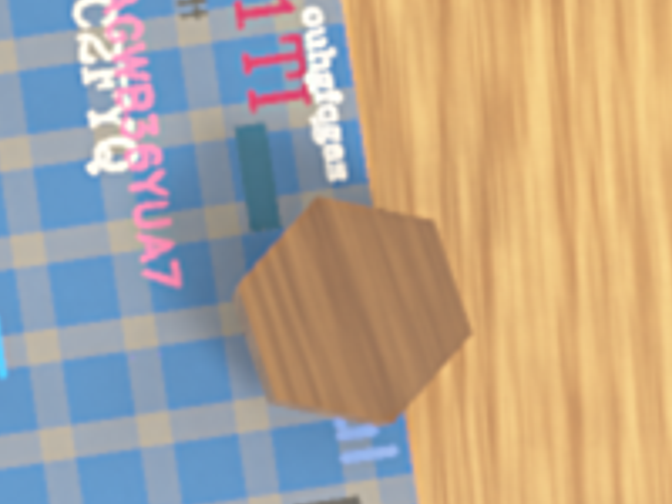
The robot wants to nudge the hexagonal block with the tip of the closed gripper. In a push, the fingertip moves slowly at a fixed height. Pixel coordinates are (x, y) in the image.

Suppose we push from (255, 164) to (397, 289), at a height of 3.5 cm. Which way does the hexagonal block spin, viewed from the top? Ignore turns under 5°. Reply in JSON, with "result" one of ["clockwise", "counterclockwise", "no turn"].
{"result": "clockwise"}
